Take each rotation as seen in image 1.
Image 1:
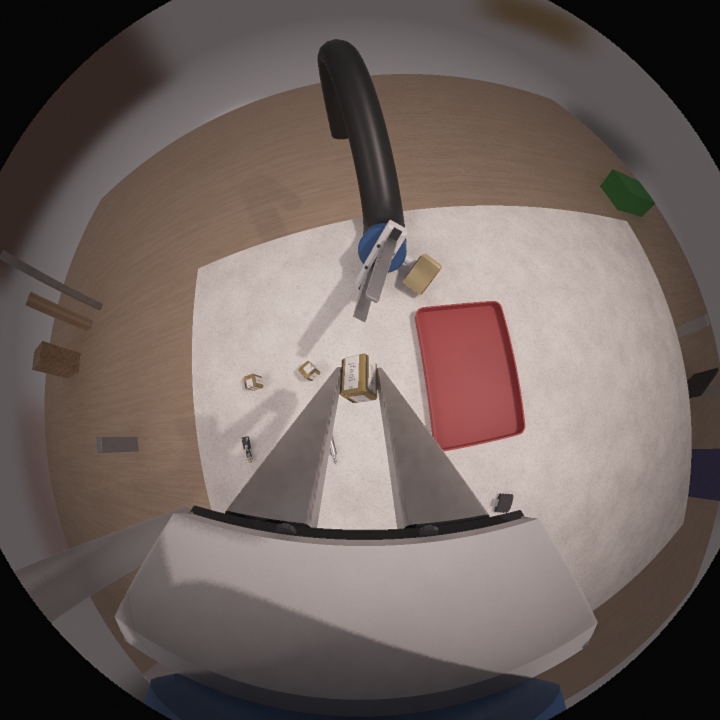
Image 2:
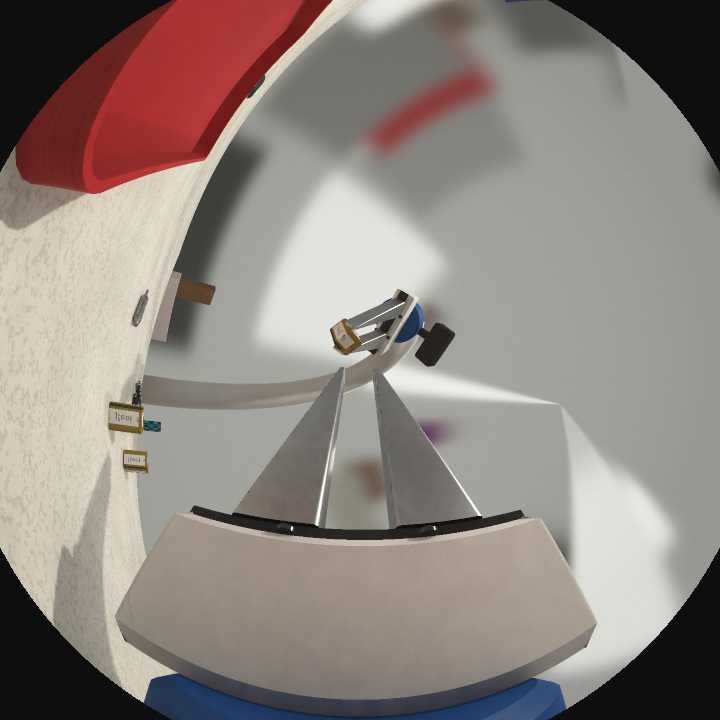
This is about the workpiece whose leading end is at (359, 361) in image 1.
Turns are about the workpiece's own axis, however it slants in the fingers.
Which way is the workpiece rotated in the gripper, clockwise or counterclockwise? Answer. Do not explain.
Counterclockwise
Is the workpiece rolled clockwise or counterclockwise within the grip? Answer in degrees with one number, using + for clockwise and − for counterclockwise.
-29
